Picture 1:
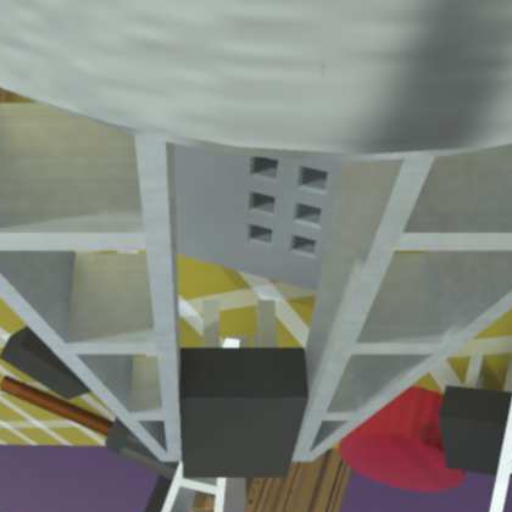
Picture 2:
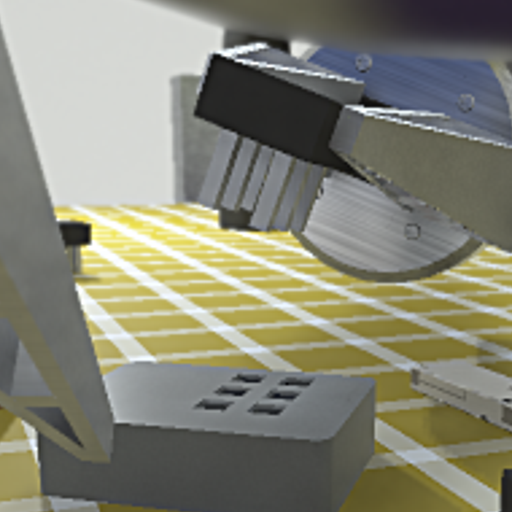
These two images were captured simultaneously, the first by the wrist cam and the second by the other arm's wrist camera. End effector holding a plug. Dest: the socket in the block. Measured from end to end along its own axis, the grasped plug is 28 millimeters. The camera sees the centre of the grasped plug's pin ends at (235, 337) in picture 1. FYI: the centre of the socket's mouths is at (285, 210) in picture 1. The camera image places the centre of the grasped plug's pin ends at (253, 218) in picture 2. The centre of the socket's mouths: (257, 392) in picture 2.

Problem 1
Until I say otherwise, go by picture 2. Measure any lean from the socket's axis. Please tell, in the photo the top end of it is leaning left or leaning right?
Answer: right
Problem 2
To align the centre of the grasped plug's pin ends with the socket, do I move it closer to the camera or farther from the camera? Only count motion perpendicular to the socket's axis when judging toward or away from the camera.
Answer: Farther
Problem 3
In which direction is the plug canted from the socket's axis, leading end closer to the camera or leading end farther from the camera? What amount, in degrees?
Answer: Farther, 2.1°
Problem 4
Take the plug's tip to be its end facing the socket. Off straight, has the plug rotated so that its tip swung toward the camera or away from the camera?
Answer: Away from the camera
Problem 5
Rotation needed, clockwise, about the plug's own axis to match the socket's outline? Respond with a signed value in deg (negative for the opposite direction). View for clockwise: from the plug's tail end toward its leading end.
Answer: -2.0
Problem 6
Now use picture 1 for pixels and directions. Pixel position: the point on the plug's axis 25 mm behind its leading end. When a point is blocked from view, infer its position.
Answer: (238, 431)
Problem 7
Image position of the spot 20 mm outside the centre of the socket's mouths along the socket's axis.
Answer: (260, 271)
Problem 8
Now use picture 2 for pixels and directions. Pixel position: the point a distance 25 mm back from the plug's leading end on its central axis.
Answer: (294, 102)
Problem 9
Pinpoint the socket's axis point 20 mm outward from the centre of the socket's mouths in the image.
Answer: (256, 305)
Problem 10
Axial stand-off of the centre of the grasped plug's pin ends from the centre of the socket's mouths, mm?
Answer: 38.9 mm
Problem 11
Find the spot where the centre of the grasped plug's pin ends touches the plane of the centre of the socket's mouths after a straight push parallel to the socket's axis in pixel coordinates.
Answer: (255, 394)
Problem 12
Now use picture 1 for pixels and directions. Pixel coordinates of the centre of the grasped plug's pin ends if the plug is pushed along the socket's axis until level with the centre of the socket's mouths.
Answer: (284, 213)
